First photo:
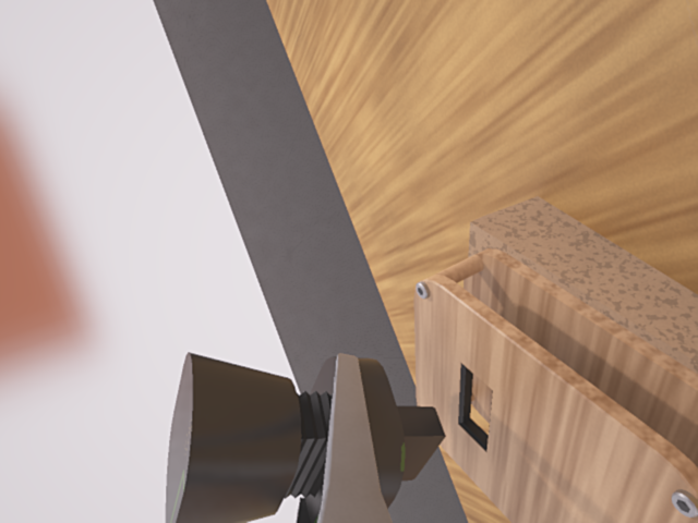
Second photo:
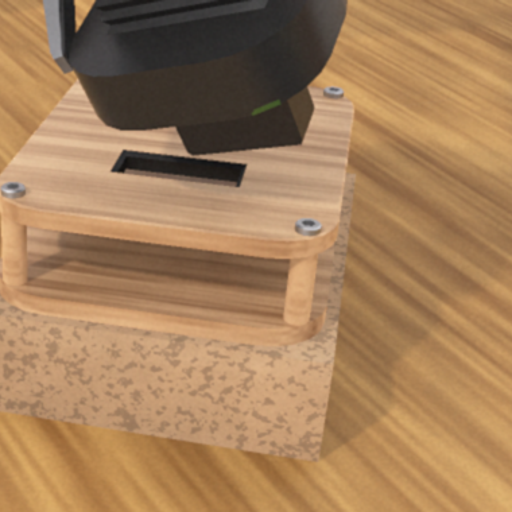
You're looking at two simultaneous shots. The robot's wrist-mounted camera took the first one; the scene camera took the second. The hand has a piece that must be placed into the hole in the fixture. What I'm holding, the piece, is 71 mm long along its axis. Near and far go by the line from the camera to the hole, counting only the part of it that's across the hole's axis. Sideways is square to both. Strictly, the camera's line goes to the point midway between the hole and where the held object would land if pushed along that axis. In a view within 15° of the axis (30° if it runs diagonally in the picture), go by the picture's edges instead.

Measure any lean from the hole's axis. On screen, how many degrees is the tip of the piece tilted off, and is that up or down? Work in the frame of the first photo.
26°, down
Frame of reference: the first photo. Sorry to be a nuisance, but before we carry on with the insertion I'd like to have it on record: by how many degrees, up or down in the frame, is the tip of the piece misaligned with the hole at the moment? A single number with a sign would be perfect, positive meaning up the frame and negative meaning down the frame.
-26°
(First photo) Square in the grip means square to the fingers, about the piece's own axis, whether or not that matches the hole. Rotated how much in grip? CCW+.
-17°
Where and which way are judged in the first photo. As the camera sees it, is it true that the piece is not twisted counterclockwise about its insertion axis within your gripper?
Yes
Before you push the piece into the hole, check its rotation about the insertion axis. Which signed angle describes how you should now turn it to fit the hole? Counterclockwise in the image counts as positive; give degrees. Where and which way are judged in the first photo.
+11°
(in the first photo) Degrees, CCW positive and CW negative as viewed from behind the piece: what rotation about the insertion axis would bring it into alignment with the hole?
11°
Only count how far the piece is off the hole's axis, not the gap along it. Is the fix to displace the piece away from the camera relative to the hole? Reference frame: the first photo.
No
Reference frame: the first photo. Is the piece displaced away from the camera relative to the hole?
Yes
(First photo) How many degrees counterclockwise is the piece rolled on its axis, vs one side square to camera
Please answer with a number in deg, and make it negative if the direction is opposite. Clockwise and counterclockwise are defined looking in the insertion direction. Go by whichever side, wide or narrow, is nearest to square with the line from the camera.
31
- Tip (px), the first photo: (425,444)
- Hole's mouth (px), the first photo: (474,408)
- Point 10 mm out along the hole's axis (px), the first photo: (446,425)
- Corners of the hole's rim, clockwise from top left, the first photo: (463,366), (489,390), (484,448), (460,423)
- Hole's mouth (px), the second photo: (179,167)
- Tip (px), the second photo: (252,134)
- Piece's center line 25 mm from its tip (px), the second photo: (207,26)
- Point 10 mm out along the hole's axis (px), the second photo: (182,121)
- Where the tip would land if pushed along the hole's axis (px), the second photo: (246,190)
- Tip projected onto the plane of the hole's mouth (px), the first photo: (455,425)
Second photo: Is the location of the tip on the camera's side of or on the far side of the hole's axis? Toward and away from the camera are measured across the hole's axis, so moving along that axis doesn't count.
Camera's side
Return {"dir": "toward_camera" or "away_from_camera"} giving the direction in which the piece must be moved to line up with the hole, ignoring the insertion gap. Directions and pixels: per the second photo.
{"dir": "away_from_camera"}
